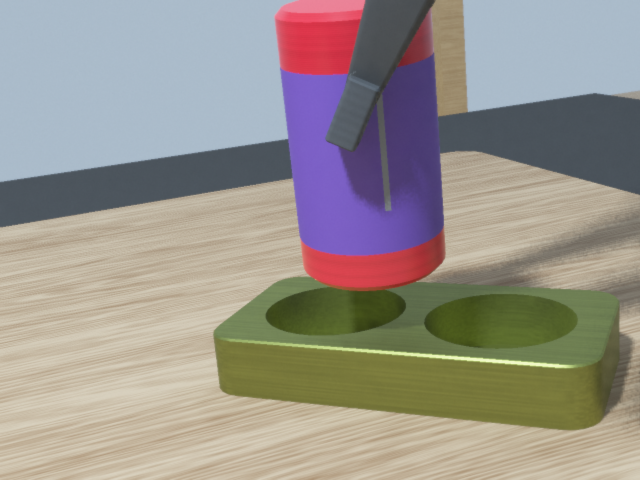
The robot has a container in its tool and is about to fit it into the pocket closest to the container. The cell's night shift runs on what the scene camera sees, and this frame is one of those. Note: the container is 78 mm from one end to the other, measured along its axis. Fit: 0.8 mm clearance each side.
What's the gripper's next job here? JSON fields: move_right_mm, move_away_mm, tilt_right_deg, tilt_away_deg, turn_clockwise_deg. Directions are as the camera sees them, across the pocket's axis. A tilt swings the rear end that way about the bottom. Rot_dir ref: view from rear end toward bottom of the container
{"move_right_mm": -13.1, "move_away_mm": 9.3, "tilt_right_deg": 1, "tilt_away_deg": 5, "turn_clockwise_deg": 0}
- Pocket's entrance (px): [335, 309]
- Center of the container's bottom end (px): [374, 263]
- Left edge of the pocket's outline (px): [265, 314]
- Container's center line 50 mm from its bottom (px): [360, 101]
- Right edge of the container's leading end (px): [438, 257]
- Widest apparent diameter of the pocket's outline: 141 px
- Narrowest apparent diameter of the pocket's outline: 48 px
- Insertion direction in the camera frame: [0.08, 0.96, 0.27]
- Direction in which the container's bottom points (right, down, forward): [0.10, 0.93, 0.36]
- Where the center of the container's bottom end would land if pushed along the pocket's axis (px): [378, 316]
